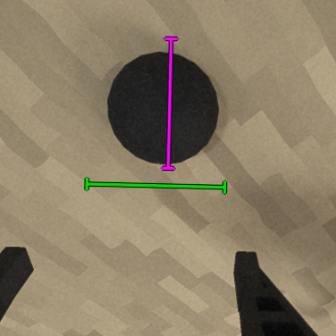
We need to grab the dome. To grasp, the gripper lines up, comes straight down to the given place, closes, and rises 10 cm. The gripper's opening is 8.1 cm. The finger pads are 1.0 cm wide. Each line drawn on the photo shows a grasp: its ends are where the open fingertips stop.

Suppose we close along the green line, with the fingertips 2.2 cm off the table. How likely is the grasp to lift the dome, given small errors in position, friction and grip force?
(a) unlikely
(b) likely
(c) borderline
a
